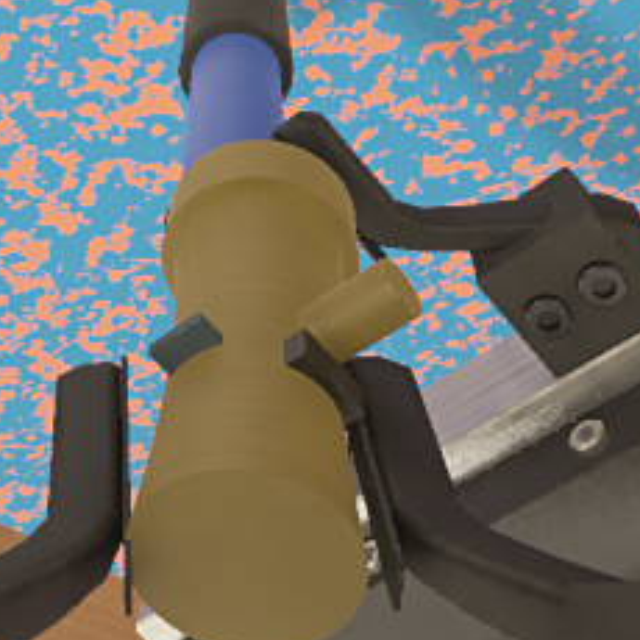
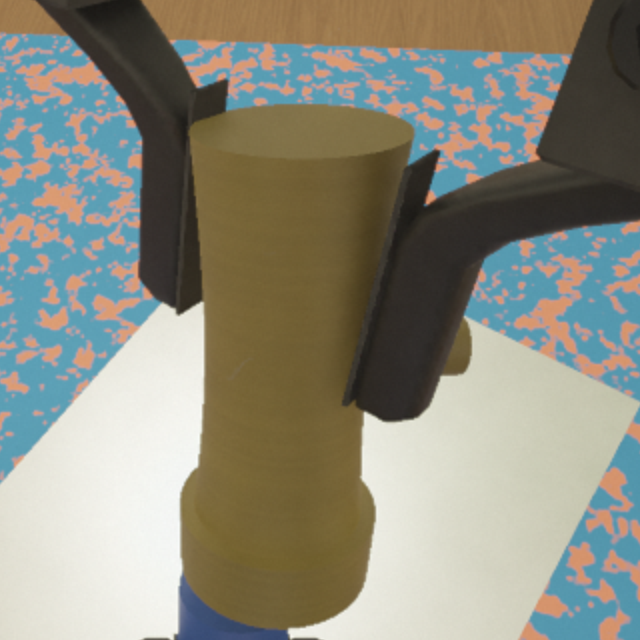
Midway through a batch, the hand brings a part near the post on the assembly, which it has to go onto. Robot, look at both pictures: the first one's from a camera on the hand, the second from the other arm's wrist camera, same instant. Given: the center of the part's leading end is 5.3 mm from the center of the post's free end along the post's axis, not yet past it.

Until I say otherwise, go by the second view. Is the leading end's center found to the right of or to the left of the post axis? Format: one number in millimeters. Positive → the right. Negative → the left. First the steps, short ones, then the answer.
Leading end at (272, 558), post at (236, 586)
Gap along the axis ≈ 5.3 mm
Pushed straight on, it lands at (269, 587)
Its miss has a component of 32.8 px to the right
Scale that way ≈ 7.9 px/mm
Offset = 32.8 / 7.9 = 4.2 mm
Answer: 4.2
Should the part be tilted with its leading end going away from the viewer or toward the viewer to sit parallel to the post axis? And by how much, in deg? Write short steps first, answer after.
If it were straight, the part would be seen about 44° from end-on
It's seen about 46° from end-on
Its tail end leans 46 - 44 = 2° away from the viewer, so its leading end points toward the viewer
Answer: Away, 2 degrees
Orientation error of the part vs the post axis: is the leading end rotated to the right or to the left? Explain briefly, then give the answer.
Leading end at (272, 558)
50 mm back along its center line: (298, 147)
If it were straight, that would be at (320, 151)
The difference has a component of 22.0 px to the left
At about 11.56 px/mm, that's 22.0 / 11.56 = 1.9 mm
Its tail end leans asin(1.9 / 50) = 2° that way, so its leading end points to the right
Answer: Right
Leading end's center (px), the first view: (261, 220)
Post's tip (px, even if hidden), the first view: (234, 215)
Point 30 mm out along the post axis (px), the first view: (233, 368)
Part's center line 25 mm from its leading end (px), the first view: (254, 349)
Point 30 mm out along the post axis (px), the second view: (252, 392)
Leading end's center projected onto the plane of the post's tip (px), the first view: (260, 198)
